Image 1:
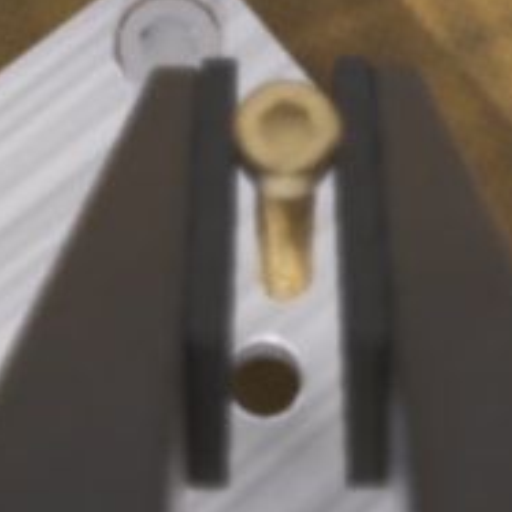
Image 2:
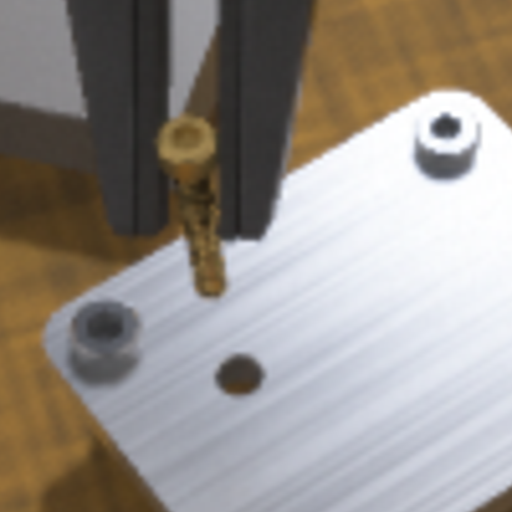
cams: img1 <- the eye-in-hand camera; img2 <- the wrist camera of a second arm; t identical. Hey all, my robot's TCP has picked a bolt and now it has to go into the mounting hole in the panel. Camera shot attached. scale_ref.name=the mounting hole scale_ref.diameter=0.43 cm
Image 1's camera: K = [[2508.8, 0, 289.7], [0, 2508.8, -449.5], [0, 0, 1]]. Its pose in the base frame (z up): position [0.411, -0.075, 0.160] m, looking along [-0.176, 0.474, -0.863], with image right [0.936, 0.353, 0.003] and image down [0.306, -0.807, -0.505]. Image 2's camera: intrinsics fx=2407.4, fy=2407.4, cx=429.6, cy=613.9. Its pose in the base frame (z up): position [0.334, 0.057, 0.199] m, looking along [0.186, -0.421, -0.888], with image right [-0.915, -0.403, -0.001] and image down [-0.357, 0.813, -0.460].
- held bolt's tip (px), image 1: (284, 274)
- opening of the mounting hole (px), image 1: (265, 378)
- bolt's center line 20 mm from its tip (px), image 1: (285, 137)
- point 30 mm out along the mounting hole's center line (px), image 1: (261, 235)
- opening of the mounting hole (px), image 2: (239, 374)
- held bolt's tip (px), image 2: (211, 286)
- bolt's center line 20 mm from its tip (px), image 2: (188, 147)
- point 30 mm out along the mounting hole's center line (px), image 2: (212, 169)
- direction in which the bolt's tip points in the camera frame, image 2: [0.01, 0.41, 0.91]
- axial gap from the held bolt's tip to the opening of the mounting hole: 16.2 mm
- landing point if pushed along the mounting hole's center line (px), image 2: (225, 389)
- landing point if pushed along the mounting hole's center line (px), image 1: (284, 347)
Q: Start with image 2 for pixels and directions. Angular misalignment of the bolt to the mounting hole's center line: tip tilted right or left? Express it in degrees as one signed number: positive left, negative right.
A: -1
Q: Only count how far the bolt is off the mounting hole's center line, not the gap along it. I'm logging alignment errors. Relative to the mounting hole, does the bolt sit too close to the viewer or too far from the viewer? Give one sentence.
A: It sits too close to the viewer.
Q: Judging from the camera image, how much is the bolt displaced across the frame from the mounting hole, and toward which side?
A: 1.4 mm toward the left
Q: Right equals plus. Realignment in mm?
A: 1.4 mm
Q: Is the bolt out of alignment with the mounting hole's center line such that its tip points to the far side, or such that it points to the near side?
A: far side
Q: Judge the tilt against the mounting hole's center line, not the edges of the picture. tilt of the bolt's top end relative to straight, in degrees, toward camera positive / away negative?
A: +3°
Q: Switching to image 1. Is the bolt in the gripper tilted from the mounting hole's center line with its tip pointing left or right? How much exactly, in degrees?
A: 0°
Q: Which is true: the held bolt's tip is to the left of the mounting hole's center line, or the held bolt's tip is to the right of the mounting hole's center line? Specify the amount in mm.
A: right, 1.1 mm
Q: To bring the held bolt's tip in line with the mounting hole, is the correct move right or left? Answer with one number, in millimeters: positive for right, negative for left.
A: -1.1
